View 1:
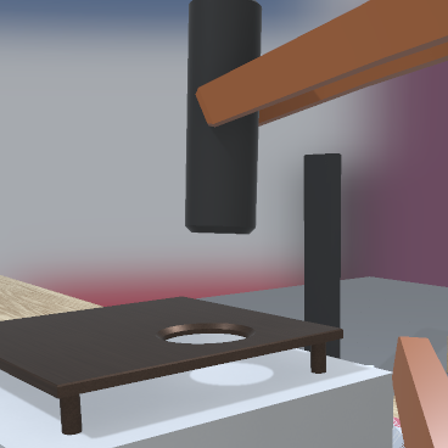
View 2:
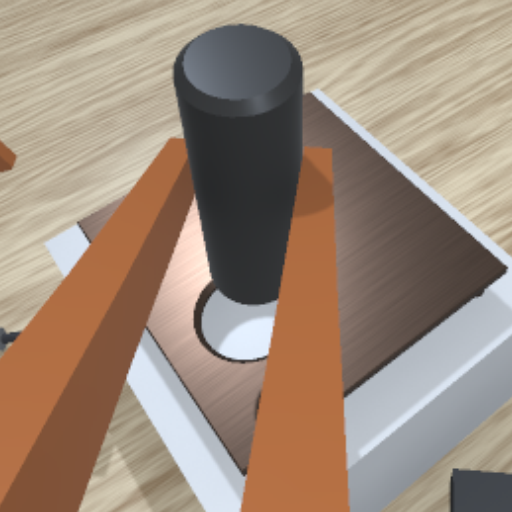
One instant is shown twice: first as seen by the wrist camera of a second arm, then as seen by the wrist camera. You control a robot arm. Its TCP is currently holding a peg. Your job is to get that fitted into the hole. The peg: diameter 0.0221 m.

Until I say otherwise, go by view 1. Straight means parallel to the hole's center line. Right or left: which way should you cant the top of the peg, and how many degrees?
Left, 3 degrees
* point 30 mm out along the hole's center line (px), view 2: (232, 250)
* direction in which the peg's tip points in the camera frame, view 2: [-0.03, 0.63, 0.78]
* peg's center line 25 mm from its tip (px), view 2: (250, 209)
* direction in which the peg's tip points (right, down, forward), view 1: [-0.03, 0.99, 0.12]
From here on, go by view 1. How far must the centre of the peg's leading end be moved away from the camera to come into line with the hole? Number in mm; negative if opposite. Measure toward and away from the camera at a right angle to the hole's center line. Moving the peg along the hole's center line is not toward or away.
-6.2
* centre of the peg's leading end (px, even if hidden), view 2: (256, 267)
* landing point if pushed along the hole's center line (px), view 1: (222, 328)
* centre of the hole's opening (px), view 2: (248, 311)
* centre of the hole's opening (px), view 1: (205, 332)
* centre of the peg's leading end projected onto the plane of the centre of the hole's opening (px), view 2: (270, 327)
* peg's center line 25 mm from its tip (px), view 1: (222, 151)
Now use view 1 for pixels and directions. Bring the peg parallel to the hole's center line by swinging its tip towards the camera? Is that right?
no
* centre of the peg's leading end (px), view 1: (220, 233)
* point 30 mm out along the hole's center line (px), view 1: (202, 235)
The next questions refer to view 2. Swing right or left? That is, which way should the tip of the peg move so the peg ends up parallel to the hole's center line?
right
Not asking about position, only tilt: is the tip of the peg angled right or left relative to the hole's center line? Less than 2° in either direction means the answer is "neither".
left
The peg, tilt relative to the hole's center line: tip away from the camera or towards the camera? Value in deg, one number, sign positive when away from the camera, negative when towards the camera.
+4
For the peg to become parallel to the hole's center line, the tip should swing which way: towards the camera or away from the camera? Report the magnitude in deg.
4° towards
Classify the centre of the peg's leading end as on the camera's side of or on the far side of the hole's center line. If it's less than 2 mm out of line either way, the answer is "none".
camera's side
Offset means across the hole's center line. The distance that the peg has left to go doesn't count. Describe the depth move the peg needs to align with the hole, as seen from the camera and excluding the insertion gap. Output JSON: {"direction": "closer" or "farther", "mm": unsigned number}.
{"direction": "farther", "mm": 6.8}
